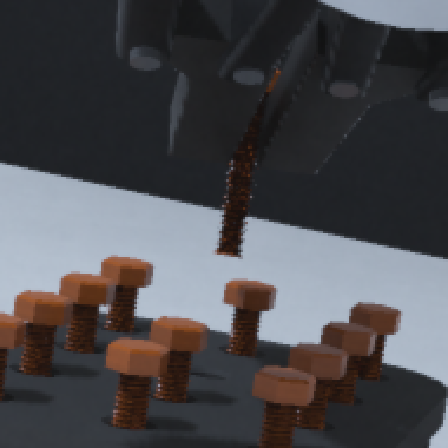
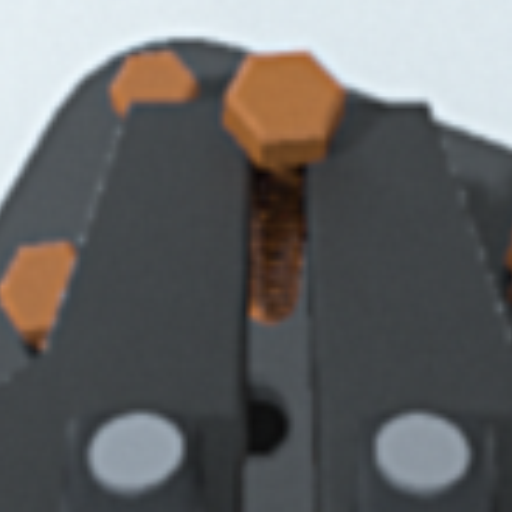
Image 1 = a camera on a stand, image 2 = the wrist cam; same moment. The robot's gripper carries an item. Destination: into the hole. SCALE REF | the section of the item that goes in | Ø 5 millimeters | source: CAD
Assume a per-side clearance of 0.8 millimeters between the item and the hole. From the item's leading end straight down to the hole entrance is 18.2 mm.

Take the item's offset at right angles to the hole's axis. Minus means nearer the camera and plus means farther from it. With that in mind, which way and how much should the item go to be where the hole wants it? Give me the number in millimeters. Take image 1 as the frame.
-4.6 mm
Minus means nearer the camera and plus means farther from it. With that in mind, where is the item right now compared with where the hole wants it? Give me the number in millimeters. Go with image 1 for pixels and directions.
+4.6 mm
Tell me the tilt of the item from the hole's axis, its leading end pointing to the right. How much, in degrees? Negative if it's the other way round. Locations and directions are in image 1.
-1
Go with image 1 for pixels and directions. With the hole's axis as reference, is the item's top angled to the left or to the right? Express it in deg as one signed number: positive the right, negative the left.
1
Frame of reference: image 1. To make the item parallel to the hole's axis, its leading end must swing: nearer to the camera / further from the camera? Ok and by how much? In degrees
8° further
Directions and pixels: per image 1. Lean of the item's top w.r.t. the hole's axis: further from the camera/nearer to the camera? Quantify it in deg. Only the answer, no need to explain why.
8° further
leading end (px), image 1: (228, 255)
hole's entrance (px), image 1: (208, 372)
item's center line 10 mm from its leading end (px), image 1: (238, 192)
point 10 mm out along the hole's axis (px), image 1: (217, 311)
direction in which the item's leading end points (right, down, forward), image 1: [-0.17, 0.98, 0.14]
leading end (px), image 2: (270, 297)
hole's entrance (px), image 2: (258, 417)
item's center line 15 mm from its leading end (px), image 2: (278, 202)
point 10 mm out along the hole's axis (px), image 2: (256, 382)
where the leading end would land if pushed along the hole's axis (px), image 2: (271, 368)
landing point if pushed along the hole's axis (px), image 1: (212, 367)
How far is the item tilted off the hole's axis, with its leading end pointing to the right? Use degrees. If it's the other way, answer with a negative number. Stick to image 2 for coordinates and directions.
-3
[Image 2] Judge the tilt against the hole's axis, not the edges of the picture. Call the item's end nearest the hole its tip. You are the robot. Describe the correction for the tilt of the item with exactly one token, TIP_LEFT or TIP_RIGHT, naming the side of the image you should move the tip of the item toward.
TIP_RIGHT
